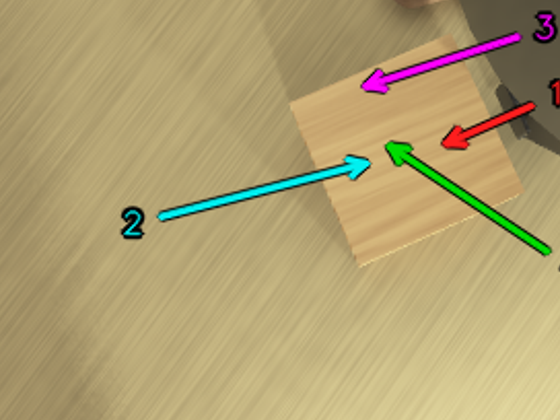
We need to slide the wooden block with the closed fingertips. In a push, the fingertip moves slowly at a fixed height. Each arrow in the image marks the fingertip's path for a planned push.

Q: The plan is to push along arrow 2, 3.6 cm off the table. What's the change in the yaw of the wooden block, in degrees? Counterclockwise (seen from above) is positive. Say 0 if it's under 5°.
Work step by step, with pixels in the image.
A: The push goes from (161, 216) to (365, 163).
In the image, it goes mostly right.
The center of mass is at (402, 157). Projected to the push's height, it's at (404, 151).
The push's line passes through the center of mass.
Pushing right, through the center of mass, slides it with almost no turn.
Answer: 0
